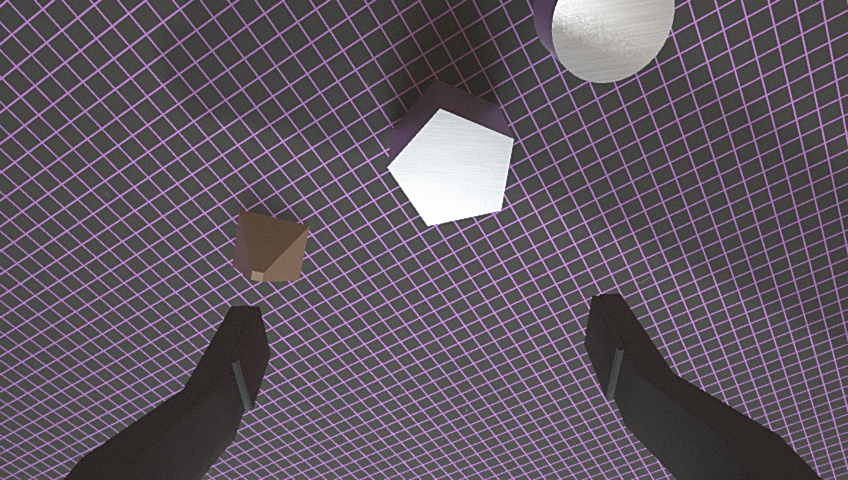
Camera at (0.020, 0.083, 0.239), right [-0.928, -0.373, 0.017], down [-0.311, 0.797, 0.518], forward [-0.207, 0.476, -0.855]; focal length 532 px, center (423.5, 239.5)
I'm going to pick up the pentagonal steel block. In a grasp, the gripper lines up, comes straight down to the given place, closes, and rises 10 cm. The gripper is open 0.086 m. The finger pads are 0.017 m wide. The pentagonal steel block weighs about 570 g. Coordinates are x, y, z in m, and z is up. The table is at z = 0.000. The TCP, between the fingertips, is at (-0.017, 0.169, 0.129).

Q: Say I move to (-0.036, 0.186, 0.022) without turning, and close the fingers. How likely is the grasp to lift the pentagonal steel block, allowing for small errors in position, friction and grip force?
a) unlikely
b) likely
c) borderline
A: a

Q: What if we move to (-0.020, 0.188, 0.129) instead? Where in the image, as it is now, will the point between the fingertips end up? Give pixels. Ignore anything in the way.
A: (409, 376)

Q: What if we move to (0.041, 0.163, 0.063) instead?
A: (274, 141)

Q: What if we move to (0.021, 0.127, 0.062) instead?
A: (359, 62)

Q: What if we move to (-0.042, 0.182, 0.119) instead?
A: (483, 357)

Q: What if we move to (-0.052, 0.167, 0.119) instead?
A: (536, 332)

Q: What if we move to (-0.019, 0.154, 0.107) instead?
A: (449, 238)

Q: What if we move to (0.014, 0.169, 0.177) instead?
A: (270, 450)

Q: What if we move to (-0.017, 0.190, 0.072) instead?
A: (402, 268)
